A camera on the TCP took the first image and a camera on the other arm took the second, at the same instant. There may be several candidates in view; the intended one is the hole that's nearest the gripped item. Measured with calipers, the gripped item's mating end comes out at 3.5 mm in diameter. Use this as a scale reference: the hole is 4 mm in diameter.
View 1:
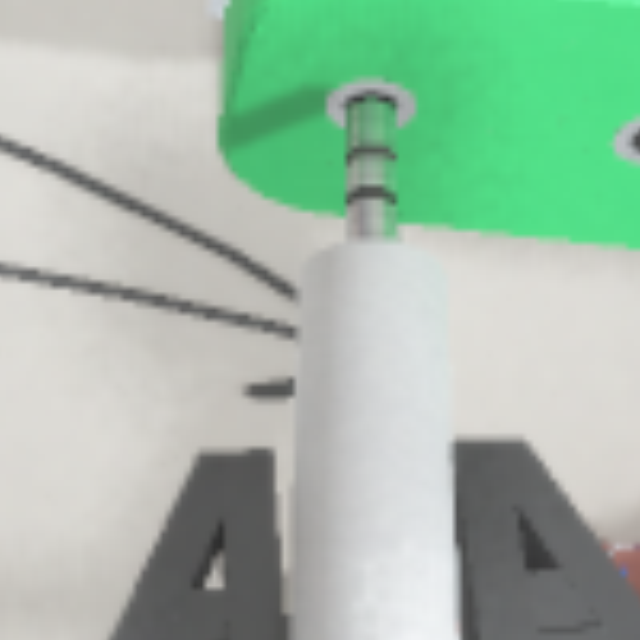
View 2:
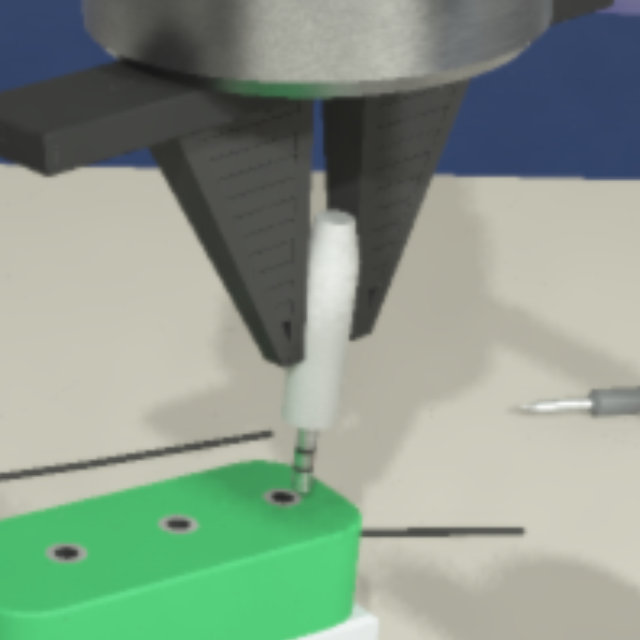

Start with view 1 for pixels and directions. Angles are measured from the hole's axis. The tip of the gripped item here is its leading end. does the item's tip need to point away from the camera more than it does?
no
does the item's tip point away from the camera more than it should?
yes
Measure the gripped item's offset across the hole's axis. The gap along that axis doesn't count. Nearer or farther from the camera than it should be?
nearer
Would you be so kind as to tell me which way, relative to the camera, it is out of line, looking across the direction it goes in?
Toward the camera
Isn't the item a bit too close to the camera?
Yes
